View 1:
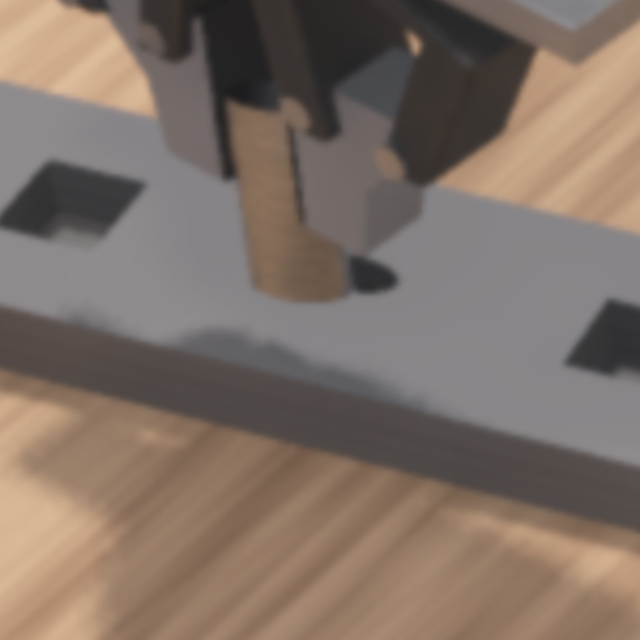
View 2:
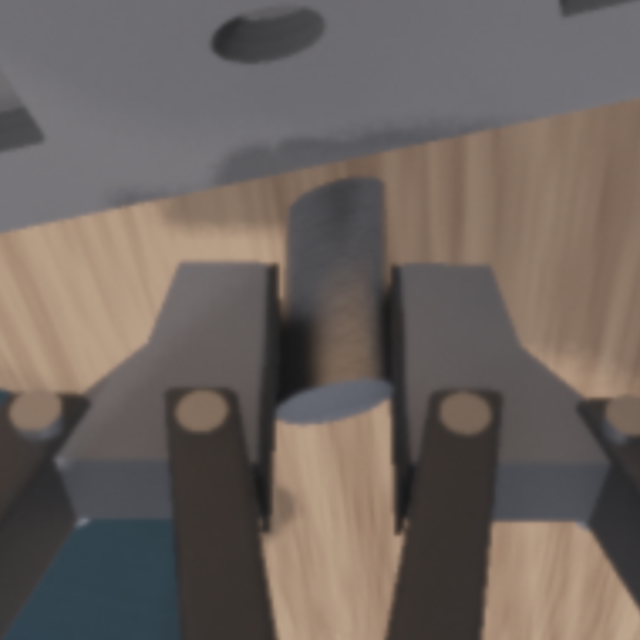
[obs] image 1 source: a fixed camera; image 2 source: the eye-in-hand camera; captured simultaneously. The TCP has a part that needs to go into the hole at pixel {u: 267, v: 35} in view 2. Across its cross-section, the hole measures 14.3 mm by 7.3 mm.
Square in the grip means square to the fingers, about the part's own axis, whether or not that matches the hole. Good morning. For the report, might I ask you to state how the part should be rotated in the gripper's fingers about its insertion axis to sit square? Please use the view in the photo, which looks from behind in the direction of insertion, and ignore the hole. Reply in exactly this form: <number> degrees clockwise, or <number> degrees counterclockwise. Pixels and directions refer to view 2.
27 degrees clockwise
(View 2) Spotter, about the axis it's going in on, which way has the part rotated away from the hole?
Counterclockwise
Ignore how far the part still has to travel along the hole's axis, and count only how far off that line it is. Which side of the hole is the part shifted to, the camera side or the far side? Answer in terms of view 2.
The far side, 14.7 mm.
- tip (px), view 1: [301, 286]
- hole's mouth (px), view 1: [348, 272]
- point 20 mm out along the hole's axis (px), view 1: [332, 152]
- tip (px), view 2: [335, 201]
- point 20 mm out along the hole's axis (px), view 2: [256, 145]
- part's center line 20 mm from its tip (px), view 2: [334, 327]
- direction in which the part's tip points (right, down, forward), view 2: [0.01, -0.75, 0.66]
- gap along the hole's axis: 12.1 mm
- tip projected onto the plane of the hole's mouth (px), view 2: [337, 136]
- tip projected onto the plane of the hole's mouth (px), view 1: [312, 359]
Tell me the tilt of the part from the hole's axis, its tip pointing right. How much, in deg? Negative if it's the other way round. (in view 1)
-1
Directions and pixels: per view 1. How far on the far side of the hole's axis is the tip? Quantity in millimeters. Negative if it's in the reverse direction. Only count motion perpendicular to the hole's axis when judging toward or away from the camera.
-16.3
